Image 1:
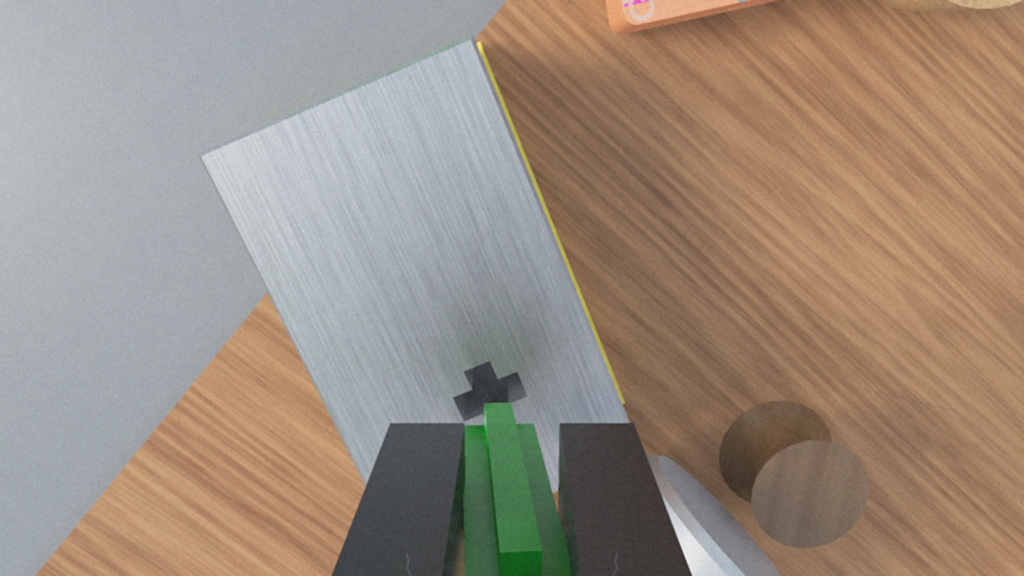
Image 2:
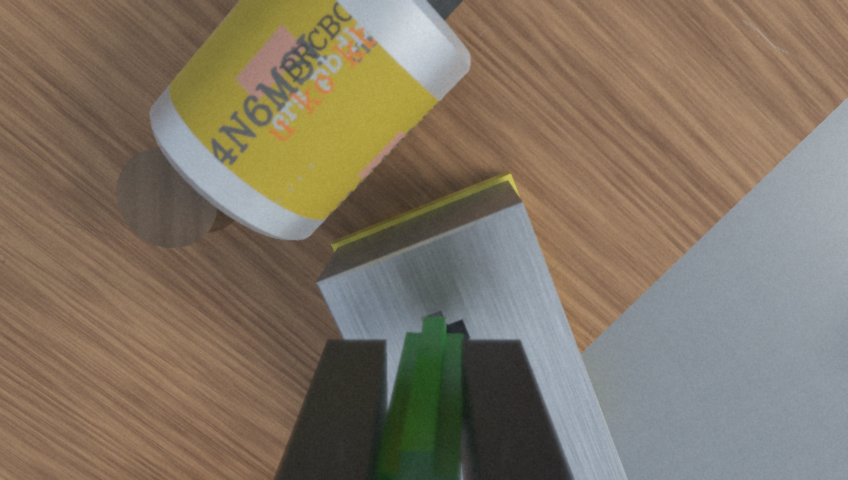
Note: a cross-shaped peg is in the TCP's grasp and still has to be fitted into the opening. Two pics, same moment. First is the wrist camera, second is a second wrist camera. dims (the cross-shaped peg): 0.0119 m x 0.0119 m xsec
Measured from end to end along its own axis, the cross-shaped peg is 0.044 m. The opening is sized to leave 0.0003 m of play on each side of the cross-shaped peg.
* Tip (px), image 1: (498, 437)
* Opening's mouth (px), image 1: (490, 396)
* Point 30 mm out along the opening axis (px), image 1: (490, 476)
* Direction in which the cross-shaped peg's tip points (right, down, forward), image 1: [-0.07, -0.20, 0.98]
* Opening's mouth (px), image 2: (440, 338)
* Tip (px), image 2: (434, 342)
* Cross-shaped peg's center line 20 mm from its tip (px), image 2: (428, 394)
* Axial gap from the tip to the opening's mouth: 9.6 mm
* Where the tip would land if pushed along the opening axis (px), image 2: (435, 324)
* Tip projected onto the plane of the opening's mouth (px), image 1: (497, 414)

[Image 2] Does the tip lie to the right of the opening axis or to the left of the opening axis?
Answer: Left

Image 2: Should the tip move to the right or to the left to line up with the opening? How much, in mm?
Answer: 1.3 mm right

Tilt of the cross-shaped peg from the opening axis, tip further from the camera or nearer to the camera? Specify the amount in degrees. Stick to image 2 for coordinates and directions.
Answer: 1.2 degrees nearer

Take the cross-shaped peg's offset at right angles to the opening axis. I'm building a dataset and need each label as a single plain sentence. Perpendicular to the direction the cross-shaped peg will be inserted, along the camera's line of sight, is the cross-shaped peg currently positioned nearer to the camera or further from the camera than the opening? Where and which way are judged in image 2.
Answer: It is positioned nearer to the camera.

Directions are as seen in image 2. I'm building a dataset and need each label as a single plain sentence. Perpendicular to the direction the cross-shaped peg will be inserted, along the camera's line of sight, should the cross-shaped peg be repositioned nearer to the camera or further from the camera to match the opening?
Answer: It should be repositioned further from the camera.

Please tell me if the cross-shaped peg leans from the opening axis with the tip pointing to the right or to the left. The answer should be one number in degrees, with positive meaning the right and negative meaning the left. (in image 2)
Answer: 2.6

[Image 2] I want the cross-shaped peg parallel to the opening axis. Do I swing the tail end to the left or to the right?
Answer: Right

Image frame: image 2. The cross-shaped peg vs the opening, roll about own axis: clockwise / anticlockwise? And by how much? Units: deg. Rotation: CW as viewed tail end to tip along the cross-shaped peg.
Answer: 22.4 degrees clockwise

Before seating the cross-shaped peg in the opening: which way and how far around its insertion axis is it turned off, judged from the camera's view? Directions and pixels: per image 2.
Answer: clockwise 22.4°
